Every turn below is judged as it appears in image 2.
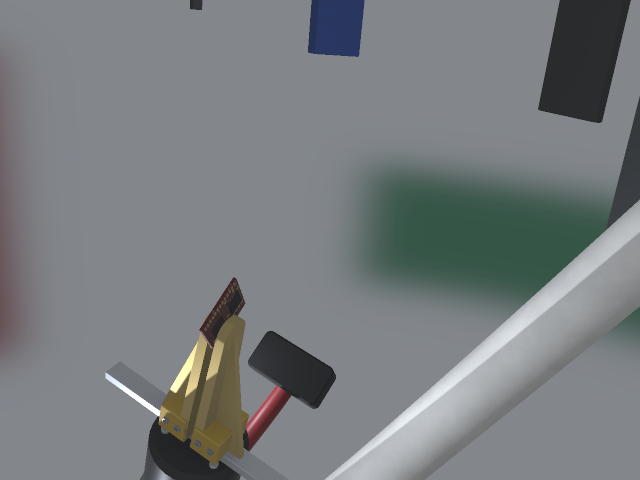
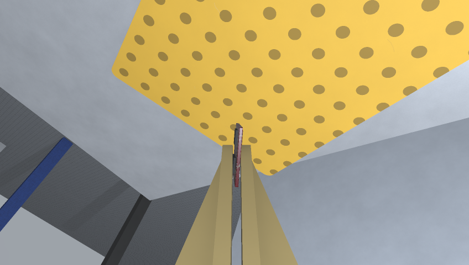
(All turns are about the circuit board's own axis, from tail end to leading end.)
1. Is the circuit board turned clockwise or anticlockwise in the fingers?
Clockwise
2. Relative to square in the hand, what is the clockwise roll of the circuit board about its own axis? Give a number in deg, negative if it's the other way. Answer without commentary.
4
